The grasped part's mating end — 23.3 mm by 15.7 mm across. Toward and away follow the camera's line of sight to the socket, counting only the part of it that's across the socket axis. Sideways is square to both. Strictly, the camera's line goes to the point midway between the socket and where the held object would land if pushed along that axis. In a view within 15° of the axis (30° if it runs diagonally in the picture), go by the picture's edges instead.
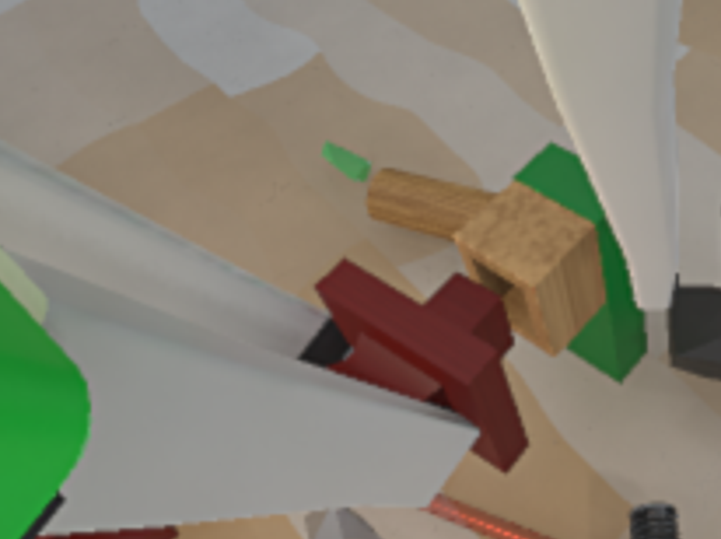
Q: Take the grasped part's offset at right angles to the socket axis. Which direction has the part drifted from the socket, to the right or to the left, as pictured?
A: It has drifted to the left.
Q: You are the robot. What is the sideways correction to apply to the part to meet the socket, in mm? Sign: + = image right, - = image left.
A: +2.1 mm
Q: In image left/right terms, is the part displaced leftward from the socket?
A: Yes
